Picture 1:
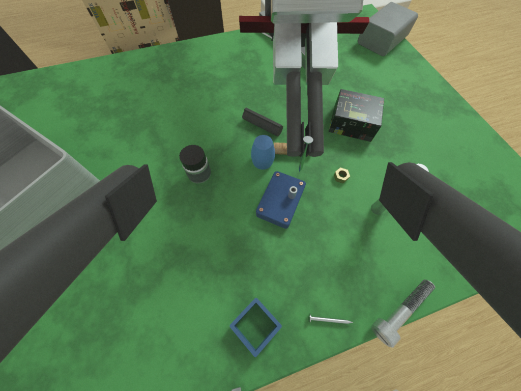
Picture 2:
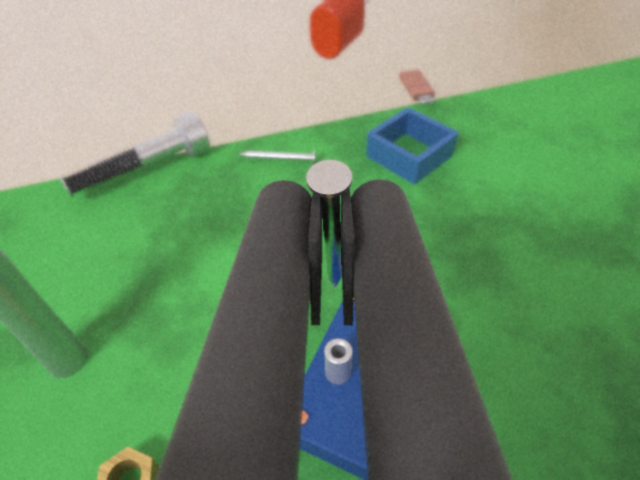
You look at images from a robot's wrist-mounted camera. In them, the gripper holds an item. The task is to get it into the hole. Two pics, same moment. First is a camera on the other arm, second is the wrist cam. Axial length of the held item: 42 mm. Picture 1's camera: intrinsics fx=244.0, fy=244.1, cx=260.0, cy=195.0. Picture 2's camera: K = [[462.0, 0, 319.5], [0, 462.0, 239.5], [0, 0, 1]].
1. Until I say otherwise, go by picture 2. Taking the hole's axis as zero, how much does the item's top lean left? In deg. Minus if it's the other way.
1
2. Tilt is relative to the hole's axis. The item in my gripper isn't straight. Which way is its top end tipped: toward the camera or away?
Toward the camera.
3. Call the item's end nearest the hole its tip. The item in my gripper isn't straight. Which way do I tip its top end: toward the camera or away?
Away from the camera.
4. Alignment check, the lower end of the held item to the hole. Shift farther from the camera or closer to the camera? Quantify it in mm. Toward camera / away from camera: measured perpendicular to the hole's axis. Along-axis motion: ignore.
1 mm farther
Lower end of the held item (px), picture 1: (299, 171)
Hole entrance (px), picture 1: (293, 189)
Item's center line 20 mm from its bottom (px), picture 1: (303, 157)
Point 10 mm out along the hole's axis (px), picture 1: (294, 185)
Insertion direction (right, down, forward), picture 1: [-0.01, 0.44, 0.90]
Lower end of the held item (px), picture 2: (335, 286)
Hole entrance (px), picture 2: (338, 350)
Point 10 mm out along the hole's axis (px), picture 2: (338, 334)
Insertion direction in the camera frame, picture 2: [0.02, 0.66, 0.75]
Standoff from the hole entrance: 36 mm
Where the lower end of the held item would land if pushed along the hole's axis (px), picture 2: (334, 353)
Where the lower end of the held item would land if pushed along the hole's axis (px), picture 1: (294, 188)
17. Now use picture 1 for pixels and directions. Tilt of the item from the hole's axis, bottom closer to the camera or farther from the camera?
Closer
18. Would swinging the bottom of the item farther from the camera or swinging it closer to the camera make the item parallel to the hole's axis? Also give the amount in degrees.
8° farther
